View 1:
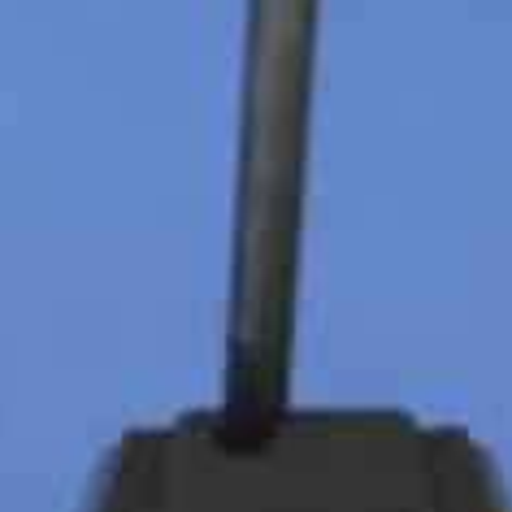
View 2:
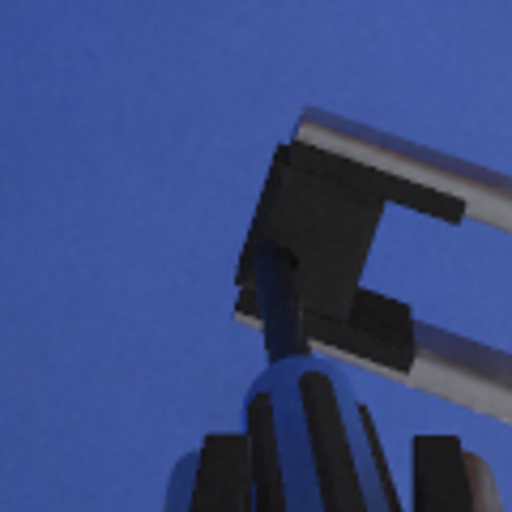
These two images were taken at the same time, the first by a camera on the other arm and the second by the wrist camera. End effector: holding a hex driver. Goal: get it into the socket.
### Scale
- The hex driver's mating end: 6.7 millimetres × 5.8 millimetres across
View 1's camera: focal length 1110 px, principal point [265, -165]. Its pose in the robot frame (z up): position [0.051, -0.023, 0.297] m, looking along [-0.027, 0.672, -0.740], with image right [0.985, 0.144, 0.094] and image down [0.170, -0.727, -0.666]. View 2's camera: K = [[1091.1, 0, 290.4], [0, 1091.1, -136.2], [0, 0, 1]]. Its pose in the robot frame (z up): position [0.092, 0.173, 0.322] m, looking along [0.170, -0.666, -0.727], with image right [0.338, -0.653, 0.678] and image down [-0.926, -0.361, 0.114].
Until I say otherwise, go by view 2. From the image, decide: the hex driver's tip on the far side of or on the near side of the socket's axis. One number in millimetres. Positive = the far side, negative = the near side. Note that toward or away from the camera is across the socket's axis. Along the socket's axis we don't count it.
-1.4
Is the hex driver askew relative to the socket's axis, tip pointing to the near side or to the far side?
Far side
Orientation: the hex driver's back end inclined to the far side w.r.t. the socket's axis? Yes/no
No
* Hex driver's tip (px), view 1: [254, 417]
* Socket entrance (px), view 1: [245, 437]
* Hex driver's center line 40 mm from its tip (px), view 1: [281, 35]
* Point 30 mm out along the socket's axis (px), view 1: [240, 138]
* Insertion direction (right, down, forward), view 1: [0.01, 1.00, 0.06]
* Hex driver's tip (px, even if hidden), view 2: [269, 255]
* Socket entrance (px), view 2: [281, 263]
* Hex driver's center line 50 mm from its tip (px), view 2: [290, 361]
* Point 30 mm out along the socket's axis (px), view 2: [275, 330]
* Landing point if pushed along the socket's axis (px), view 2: [270, 254]
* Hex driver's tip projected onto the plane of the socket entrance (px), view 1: [254, 421]
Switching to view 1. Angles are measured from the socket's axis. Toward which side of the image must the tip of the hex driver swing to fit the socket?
Right
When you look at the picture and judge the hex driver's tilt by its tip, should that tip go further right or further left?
The tip should go further right.
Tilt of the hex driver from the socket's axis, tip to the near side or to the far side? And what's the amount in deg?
Far side, 5°
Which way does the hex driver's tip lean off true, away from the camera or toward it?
Away
